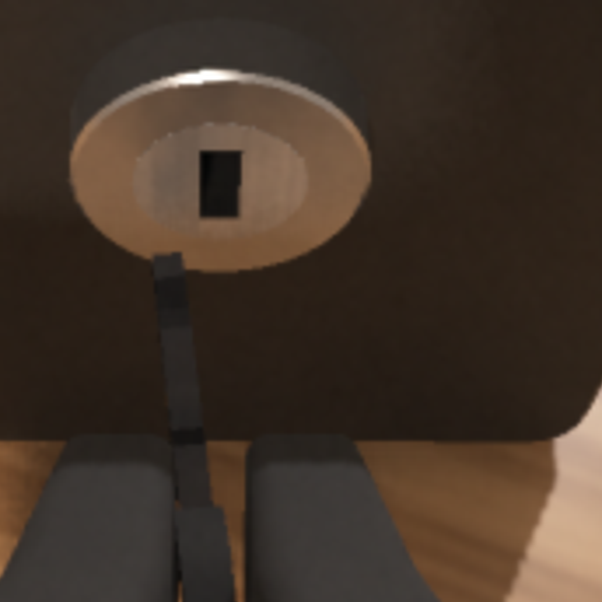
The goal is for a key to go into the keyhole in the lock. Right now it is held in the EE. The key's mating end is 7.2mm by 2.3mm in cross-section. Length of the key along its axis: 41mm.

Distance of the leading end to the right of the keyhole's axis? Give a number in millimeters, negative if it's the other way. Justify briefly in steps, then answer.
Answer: Leading end at (166, 259), keyhole at (220, 184)
Gap along the axis ≈ 2.8 mm
Pushed straight in, it lands at (167, 230)
Its miss has a component of 52.8 px to the left
Scale that way ≈ 13.08 px/mm
Offset = 52.8 / 13.08 = 4.0 mm
Answer: -4.0

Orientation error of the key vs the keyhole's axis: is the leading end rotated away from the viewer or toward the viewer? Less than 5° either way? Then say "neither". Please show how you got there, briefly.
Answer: If it were straight, the key would be seen about 54° from end-on
It's seen about 63° from end-on
Its rear end leans 63 - 54 = 9° away from the viewer, so its leading end points toward the viewer
Answer: Toward

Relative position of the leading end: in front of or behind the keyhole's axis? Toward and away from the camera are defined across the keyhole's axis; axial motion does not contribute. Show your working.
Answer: Leading end at (166, 259), keyhole at (220, 184)
Gap along the axis ≈ 2.8 mm
Pushed straight in, it lands at (167, 230)
Its miss has a component of 45.4 px away from the viewer
Scale that way ≈ 8.3 px/mm
Offset = 45.4 / 8.3 = 5.5 mm
Answer: Behind

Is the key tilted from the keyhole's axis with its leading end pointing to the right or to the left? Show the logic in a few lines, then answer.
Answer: Leading end at (166, 259)
20 mm back along its center line: (195, 506)
If it were straight, that would be at (163, 491)
The difference has a component of 31.0 px to the right
At about 13.95 px/mm, that's 31.0 / 13.95 = 2.2 mm
Its rear end leans asin(2.2 / 20) = 6° that way, so its leading end points to the left
Answer: Left
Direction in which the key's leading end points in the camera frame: [-0.12, -0.95, 0.30]
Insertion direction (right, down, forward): [-0.01, -0.89, 0.45]
